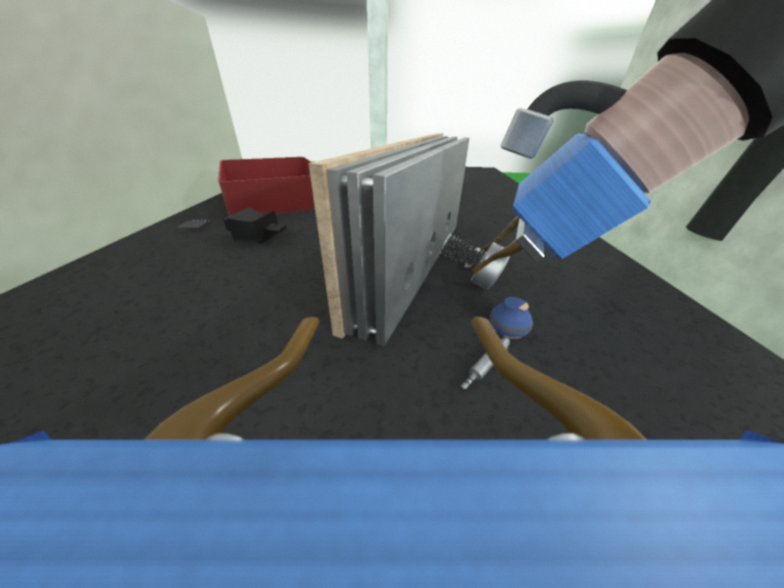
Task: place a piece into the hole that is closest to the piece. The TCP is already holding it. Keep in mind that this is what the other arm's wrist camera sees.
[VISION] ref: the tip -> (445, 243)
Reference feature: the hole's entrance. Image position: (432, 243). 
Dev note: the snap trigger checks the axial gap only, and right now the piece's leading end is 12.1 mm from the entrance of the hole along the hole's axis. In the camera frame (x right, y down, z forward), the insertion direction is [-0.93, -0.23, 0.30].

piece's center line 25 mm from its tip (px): (470, 256)
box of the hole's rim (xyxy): [429, 231, 435, 254]
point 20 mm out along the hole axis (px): (454, 247)
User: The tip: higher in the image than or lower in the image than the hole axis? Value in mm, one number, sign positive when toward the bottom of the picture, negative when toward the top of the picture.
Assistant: -2
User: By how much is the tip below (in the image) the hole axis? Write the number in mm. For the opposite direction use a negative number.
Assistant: -2
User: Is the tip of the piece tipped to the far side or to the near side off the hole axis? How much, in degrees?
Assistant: near side, 3°
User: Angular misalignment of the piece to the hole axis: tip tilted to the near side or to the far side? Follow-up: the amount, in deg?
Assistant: near side, 3°
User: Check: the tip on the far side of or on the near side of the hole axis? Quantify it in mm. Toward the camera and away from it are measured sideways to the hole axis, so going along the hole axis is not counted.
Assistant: Can't tell exactly from this view: probably between 11 mm to the near side and 8 mm to the far side. A closer look or another angle would help.
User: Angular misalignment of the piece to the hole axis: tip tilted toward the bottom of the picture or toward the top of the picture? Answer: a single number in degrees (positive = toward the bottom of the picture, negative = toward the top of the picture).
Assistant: -17
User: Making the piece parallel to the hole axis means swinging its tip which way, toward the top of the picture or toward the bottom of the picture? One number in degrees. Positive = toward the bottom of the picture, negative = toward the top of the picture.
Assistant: 17
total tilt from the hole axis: 17°
